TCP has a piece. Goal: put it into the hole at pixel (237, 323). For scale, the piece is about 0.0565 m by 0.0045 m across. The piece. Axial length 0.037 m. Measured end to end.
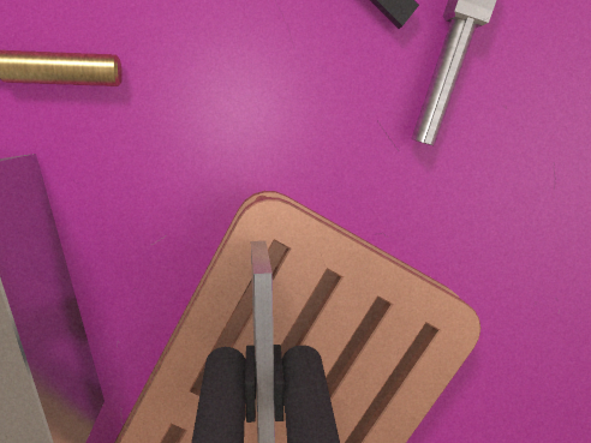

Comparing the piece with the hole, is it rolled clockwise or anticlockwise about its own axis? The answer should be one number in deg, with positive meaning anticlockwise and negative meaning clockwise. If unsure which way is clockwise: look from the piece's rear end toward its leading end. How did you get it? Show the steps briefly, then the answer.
Across its leading end, its midline runs from (253, 329) to (267, 328)
Matched to the hole, that would run from (254, 326) to (266, 332)
So it's rolled about 30° anticlockwise
Final answer: +30
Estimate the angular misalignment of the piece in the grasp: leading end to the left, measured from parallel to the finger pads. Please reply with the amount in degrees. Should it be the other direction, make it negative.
+2
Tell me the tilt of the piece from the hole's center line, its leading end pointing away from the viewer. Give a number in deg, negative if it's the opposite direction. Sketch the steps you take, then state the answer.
If it were straight, the piece would be seen about 21° from end-on
It's seen about 21° from end-on
Its rear end leans 21 - 21 = 0°
Final answer: 0
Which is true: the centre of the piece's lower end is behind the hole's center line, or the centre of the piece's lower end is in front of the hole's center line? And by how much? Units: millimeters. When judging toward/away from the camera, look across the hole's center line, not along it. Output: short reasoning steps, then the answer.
Leading end at (260, 329), hole at (237, 323)
Gap along the axis ≈ 0.1 mm
Pushed straight in, it lands at (260, 329)
Its miss has a component of 6.2 px away from the viewer
Scale that way ≈ 2.97 px/mm
Offset = 6.2 / 2.97 = 2.1 mm
Final answer: 2.1 mm behind
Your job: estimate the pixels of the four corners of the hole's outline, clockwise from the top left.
(274, 241), (289, 249), (203, 398), (189, 392)
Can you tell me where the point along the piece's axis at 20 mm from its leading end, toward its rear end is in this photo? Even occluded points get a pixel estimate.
(262, 353)
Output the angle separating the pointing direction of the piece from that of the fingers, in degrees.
4
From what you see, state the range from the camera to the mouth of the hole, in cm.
18.4 cm
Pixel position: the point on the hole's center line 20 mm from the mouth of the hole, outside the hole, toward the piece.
(237, 347)
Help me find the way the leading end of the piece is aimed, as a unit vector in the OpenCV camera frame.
[-0.06, -0.36, 0.93]
